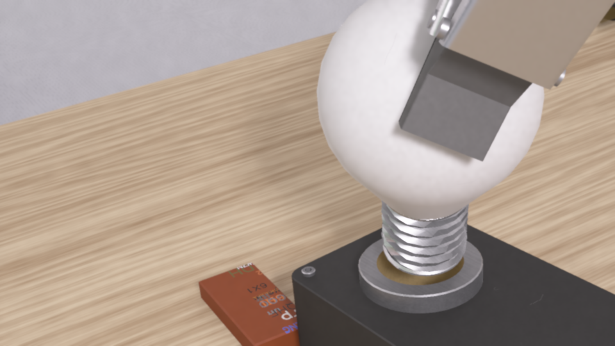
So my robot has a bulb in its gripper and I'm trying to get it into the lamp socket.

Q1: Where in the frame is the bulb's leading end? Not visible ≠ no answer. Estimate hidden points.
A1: [423, 246]

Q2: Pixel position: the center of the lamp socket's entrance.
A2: [420, 261]

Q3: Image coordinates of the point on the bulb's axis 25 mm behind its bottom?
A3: [425, 188]

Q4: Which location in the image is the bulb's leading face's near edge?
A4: [424, 275]

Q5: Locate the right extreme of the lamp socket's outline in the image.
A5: [464, 259]

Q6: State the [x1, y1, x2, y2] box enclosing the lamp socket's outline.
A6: [376, 238, 463, 285]

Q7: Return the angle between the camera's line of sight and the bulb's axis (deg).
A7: 41

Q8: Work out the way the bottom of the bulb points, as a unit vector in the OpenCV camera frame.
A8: [0.06, 0.71, 0.70]

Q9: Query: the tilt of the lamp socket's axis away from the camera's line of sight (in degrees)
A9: 58

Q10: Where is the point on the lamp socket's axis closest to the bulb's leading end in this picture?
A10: [419, 246]

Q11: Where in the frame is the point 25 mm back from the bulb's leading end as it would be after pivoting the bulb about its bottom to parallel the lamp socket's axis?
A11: [420, 173]

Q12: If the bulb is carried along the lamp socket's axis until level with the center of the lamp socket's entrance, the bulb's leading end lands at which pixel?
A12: [424, 260]

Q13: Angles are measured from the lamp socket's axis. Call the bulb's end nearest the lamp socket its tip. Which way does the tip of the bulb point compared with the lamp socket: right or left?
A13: Left

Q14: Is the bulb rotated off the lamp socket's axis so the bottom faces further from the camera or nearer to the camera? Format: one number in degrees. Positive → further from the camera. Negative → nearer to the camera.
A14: +18

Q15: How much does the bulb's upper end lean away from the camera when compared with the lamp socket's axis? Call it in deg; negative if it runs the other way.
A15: -18

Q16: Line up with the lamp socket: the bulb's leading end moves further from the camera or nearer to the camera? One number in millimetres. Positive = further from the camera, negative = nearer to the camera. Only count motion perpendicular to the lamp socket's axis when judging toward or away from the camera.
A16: -0.2
